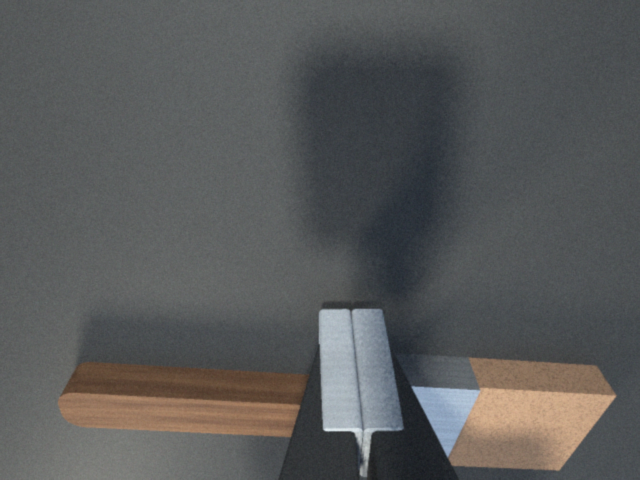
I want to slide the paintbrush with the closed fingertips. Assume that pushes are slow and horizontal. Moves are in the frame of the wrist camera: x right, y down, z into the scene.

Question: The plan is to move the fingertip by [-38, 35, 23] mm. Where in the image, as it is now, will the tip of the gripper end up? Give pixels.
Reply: [236, 419]

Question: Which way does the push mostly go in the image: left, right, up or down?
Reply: left

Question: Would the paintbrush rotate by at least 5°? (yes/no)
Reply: yes

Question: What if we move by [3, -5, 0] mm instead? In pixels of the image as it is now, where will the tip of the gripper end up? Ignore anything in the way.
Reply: [359, 314]

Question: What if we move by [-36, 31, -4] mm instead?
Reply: [222, 446]

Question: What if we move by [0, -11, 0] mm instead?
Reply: [350, 293]
